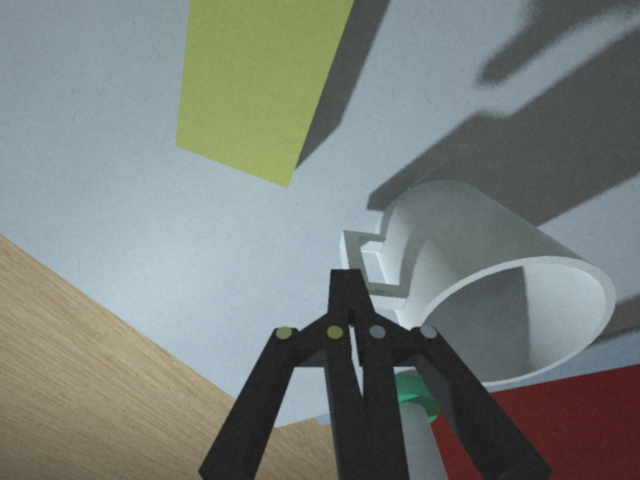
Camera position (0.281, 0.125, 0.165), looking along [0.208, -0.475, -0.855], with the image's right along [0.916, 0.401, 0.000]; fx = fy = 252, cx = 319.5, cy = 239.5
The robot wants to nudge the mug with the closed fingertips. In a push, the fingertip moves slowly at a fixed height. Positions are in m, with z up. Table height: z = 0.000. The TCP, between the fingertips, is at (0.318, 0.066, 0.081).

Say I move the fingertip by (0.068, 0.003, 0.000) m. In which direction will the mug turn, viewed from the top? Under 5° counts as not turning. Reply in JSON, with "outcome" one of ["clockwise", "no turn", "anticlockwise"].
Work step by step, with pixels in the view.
The push goes from (345, 277) to (475, 316).
In the view, it goes mostly right.
The center of mass is at (444, 263). Projected to the push's height, it's at (482, 318).
The push's line passes through the center of mass.
Pushing right, through the center of mass, slides it with almost no turn.
Answer: {"outcome": "no turn"}
